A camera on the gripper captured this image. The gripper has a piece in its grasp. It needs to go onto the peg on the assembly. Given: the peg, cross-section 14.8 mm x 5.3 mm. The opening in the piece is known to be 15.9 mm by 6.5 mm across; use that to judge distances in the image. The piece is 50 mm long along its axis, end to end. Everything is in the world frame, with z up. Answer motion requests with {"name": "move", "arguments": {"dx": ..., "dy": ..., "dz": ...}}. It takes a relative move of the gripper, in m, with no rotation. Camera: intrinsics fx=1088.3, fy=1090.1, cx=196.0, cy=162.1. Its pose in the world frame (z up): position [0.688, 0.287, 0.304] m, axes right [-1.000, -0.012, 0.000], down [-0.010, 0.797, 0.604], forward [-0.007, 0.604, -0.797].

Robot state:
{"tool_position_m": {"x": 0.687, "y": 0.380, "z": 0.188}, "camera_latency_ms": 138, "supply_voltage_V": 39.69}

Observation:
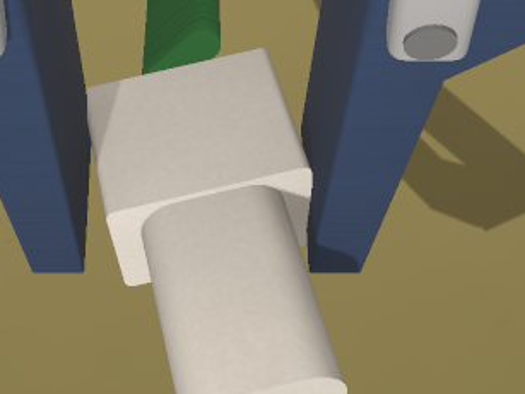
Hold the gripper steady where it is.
{"name": "move", "arguments": {"dx": 0.000, "dy": 0.000, "dz": 0.000}}
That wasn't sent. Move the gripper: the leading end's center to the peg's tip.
{"name": "move", "arguments": {"dx": 0.000, "dy": 0.000, "dz": -0.011}}
